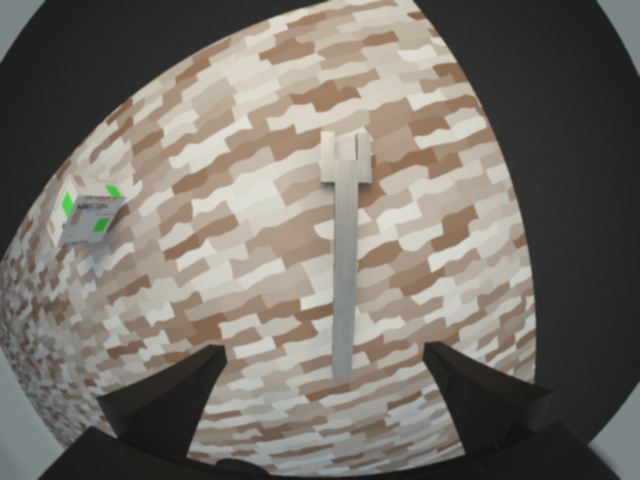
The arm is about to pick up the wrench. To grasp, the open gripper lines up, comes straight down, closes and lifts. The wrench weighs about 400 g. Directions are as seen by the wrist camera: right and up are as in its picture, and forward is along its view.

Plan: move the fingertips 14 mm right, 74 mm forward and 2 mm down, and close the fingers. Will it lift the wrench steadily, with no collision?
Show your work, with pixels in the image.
Open fingertips: (273, 318) and (404, 315)
Their height above the table: 23 mm
Way in: clear.
Between the pads: nothing. They close 12 mm short of it.
Answer: No
